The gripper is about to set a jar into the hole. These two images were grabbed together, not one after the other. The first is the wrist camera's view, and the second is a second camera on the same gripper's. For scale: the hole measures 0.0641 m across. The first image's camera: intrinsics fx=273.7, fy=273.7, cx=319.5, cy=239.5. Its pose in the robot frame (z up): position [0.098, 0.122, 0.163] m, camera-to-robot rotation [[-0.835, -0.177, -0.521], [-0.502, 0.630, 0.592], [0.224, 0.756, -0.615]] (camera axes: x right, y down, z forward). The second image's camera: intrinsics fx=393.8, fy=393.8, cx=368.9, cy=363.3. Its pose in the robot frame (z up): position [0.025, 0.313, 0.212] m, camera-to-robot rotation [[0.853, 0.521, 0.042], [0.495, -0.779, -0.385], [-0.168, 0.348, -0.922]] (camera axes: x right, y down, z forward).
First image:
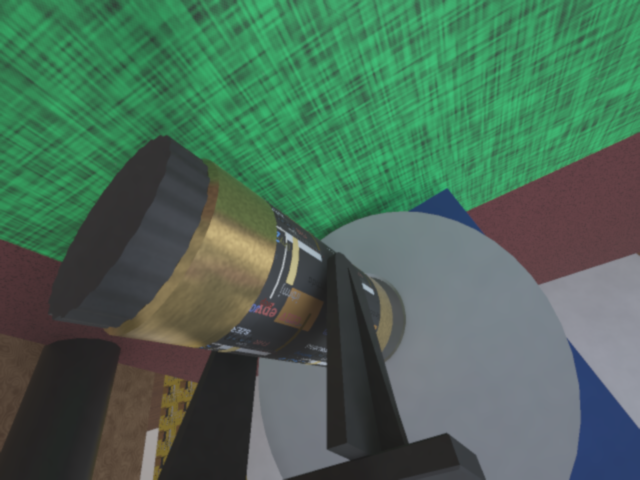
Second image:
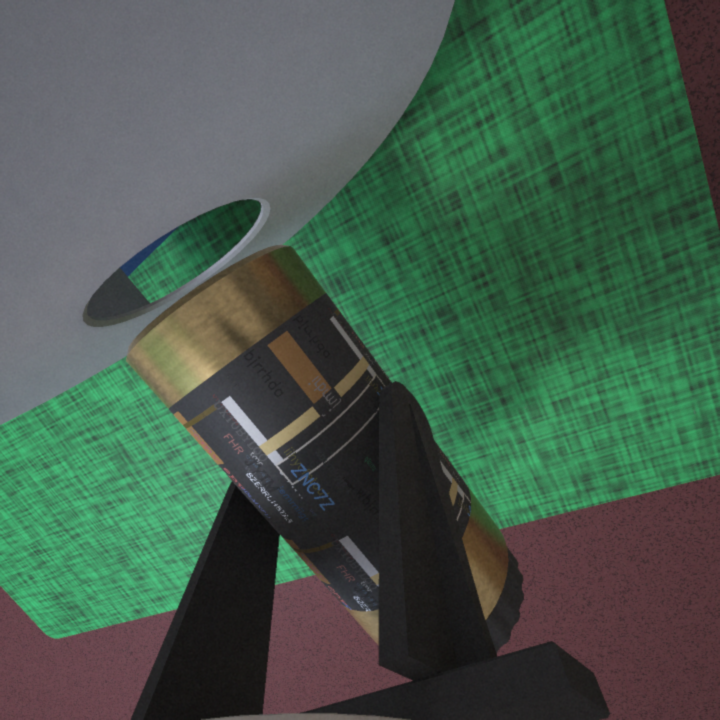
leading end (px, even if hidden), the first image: [349, 319]
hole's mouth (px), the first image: [358, 318]
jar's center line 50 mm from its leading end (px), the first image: [304, 300]
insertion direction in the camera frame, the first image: [0.57, 0.41, 0.71]
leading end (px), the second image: [212, 299]
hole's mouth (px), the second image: [186, 265]
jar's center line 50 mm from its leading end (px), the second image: [306, 416]
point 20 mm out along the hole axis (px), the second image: [226, 314]
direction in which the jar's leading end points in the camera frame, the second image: [-0.58, -0.79, -0.19]
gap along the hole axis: 14.0 mm
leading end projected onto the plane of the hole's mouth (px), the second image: [183, 263]
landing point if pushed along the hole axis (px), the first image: [358, 323]
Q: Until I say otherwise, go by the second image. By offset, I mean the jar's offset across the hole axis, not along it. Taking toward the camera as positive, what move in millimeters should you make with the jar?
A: -3.4 mm
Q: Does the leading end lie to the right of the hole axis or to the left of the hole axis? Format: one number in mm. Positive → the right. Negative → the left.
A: -0.4
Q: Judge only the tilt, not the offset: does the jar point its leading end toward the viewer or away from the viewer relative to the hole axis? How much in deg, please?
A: 0°
